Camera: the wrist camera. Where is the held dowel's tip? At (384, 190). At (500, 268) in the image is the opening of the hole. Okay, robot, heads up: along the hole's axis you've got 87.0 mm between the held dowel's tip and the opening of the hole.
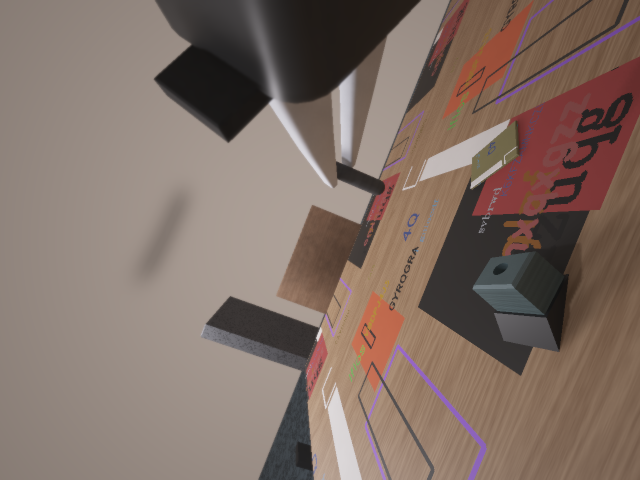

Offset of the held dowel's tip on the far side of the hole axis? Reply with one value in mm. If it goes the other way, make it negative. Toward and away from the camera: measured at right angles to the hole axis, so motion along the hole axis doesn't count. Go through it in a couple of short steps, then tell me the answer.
Leading end at (384, 190), hole at (500, 268)
Gap along the axis ≈ 87.0 mm
Pushed straight in, it lands at (489, 283)
Its miss has a component of 4.5 px closer to the camera
Scale that way ≈ 0.9 px/mm
Offset = 4.5 / 0.9 = 5.0 mm
Answer: -5.0

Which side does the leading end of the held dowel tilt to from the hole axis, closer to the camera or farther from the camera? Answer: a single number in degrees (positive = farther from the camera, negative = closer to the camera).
10

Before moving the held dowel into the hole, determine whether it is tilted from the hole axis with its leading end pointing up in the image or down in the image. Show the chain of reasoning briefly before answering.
Leading end at (384, 190)
30 mm back along its center line: (338, 171)
If it were straight, that would be at (347, 157)
The difference has a component of 15.0 px down in the image
At about 1.71 px/mm, that's 15.0 / 1.71 = 8.8 mm
Its rear end leans asin(8.8 / 30) = 17° that way, so its leading end points up in the image
Answer: up

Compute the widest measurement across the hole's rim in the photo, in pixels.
17 px

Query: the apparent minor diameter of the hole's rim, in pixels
9 px

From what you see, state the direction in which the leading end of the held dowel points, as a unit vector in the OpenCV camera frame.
[0.92, 0.37, 0.09]
